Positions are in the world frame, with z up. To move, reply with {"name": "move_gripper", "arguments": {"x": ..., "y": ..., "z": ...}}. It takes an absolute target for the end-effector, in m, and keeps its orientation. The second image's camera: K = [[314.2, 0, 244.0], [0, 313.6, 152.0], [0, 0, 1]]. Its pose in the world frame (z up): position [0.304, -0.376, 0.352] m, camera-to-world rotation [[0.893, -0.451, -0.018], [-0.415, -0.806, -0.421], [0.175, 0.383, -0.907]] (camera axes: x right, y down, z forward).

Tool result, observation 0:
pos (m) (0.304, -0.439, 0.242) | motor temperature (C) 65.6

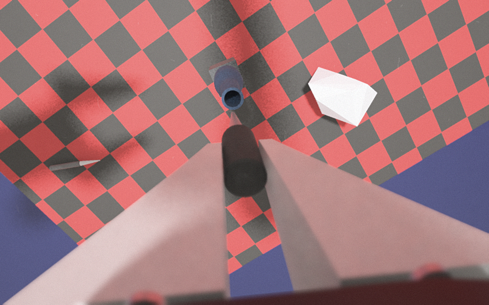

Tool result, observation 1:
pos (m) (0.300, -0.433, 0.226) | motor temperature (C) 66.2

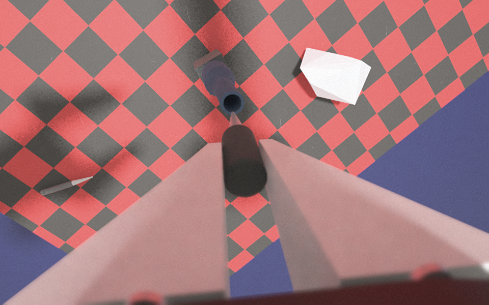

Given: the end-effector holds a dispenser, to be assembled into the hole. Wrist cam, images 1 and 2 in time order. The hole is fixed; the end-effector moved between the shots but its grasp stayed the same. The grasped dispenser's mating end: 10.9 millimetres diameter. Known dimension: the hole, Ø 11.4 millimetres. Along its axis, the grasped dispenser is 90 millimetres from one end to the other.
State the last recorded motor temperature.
66.2 C
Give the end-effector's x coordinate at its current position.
0.300
